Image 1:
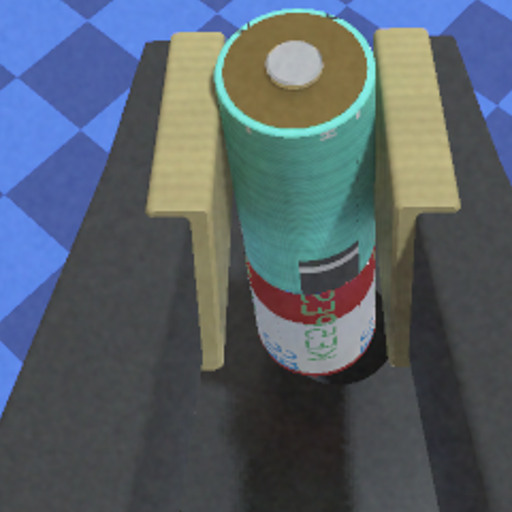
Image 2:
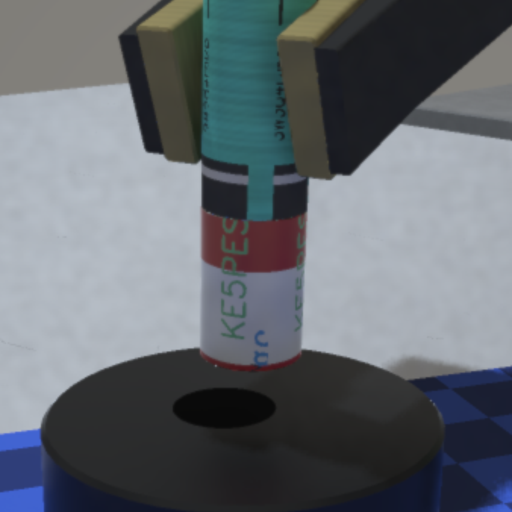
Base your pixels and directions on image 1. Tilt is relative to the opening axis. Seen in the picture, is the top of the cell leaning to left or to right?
left

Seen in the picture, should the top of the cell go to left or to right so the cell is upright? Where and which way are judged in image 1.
right

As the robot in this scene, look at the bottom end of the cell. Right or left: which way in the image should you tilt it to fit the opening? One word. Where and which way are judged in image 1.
left

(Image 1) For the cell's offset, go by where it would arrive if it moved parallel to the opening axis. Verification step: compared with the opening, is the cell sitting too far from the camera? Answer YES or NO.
NO

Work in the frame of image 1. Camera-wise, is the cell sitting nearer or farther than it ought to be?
nearer

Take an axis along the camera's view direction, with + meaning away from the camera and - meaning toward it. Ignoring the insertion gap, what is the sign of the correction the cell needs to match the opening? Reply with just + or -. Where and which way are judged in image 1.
+

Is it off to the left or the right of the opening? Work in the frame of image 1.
left
